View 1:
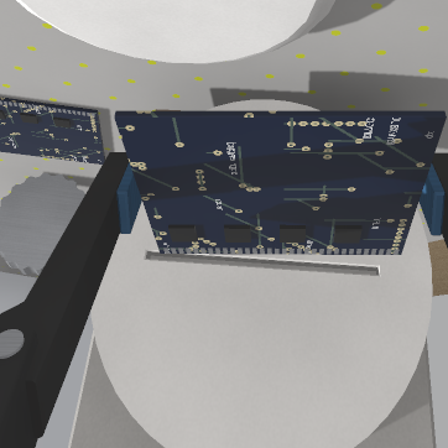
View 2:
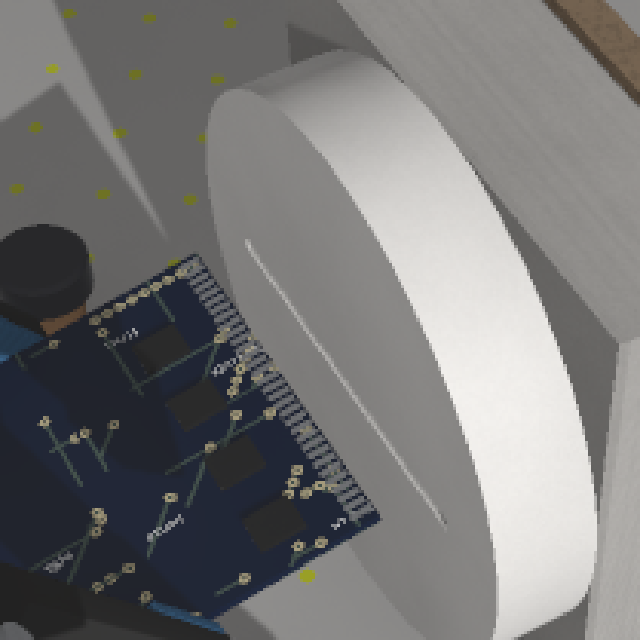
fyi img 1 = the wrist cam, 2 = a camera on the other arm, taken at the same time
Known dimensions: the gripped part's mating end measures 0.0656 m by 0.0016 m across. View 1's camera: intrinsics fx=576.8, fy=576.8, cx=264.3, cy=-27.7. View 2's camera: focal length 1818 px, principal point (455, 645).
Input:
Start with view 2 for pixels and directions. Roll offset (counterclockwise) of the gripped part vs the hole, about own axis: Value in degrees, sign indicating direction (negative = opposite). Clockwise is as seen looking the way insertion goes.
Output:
4
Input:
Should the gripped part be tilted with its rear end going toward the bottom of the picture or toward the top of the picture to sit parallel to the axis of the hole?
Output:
Up
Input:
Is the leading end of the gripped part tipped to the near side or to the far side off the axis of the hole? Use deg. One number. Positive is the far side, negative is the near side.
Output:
-8
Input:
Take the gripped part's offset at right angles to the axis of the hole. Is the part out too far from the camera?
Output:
Yes
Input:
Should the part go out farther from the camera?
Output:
No
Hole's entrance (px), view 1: (260, 262)
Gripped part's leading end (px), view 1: (280, 251)
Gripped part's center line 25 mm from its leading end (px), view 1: (279, 208)
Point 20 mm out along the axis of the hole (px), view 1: (257, 245)
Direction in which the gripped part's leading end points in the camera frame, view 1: [0.02, 0.74, 0.67]
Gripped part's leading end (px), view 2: (284, 378)
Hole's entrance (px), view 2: (341, 377)
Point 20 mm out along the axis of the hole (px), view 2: (228, 427)
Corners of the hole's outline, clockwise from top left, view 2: (249, 243), (442, 516), (442, 524), (250, 251)
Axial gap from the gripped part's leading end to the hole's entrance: 8 mm
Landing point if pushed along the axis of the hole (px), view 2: (325, 360)
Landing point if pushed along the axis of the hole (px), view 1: (280, 257)
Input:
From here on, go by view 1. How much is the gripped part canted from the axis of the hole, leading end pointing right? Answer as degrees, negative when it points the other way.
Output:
-1
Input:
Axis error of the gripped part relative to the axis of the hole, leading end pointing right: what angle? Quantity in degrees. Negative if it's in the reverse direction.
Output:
-1
